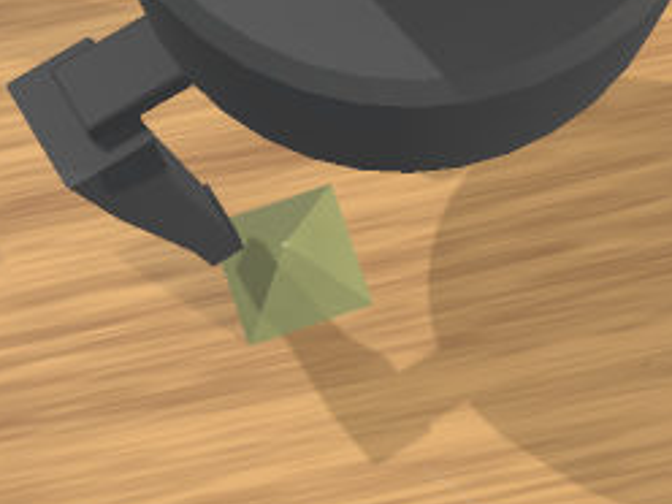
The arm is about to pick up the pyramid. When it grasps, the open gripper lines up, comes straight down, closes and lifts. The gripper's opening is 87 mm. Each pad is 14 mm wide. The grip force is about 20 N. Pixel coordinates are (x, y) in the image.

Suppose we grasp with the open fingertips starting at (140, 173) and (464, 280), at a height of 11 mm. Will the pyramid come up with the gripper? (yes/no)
no
